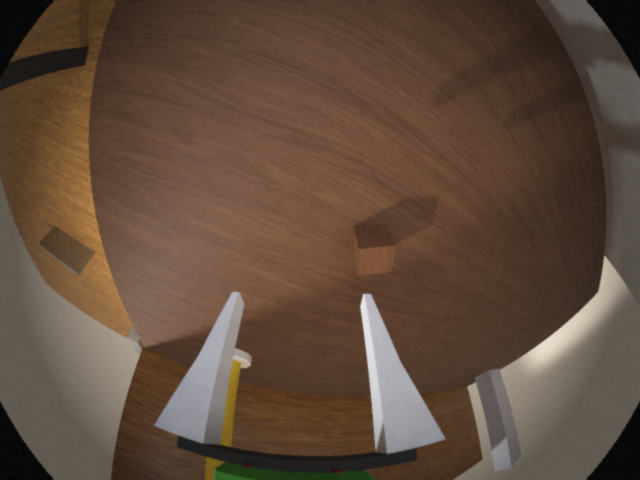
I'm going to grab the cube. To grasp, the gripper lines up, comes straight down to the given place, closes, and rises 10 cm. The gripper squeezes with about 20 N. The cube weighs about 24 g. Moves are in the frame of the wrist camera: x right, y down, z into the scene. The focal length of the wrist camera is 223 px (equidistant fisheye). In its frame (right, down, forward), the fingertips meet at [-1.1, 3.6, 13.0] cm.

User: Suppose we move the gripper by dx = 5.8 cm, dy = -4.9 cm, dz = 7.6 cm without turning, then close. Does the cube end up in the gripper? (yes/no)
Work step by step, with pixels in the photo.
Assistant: Open fingertips: [330, 225] and [406, 226]
Their height above the table: 1.1 cm
Way in: clear.
The fingers overlap it by 2.3 cm from their tips.
They meet a corner or a slope.
That's too steep for friction to hold.
Answer: no
